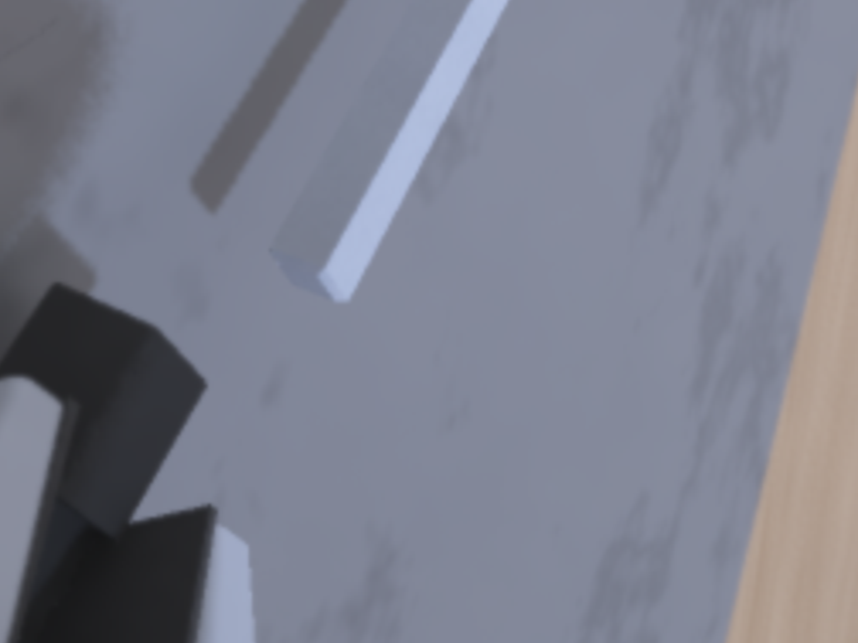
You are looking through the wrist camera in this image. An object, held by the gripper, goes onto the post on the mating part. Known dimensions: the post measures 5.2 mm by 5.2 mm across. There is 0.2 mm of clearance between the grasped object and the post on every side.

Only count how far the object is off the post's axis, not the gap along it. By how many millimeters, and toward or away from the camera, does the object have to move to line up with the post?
6.3 mm away from the camera.

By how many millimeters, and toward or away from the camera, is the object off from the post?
6.3 mm toward the camera.

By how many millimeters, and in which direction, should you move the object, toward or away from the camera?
6.3 mm away from the camera

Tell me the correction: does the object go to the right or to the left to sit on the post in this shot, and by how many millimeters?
To the right, 8.6 millimeters

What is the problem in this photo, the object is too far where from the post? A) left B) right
A

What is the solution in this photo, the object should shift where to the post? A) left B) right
B
